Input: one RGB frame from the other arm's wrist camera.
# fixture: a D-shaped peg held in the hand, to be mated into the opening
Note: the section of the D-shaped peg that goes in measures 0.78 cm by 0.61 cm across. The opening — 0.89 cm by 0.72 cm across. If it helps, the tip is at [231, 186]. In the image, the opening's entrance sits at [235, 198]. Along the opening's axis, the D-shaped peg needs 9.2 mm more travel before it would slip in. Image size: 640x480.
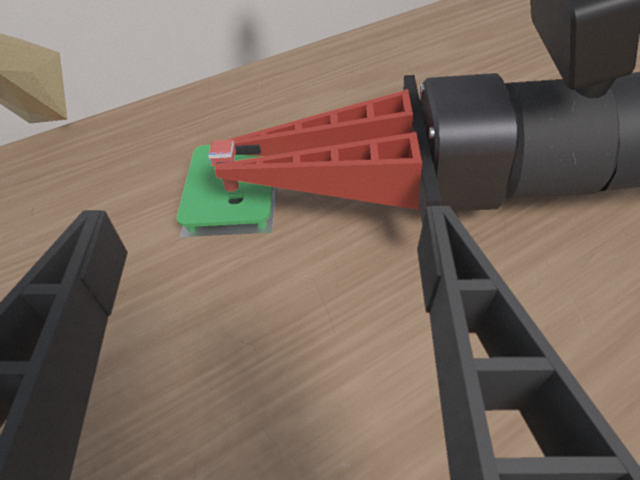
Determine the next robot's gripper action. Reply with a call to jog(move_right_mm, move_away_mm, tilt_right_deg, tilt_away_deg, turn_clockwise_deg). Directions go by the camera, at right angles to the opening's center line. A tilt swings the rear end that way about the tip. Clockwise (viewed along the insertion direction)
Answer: jog(0.1, 0.0, 0, 0, 0)
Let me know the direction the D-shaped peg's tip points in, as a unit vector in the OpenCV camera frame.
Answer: [0.08, 0.66, 0.75]
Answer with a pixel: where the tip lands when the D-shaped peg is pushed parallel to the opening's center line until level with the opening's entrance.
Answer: [235, 198]
